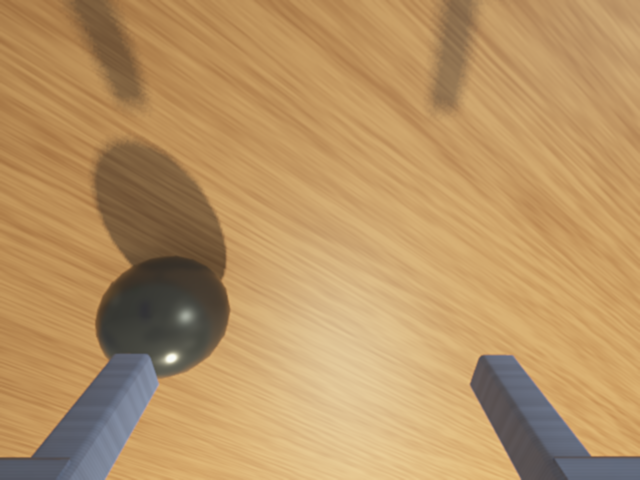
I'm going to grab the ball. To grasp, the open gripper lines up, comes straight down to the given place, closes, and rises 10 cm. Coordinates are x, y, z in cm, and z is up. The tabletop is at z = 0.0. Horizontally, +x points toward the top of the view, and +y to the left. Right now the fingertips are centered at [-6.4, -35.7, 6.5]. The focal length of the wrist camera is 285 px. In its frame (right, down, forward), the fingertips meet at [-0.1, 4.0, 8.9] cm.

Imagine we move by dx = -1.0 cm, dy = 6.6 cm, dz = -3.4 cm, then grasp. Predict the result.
It's held firmly, and lifts cleanly.
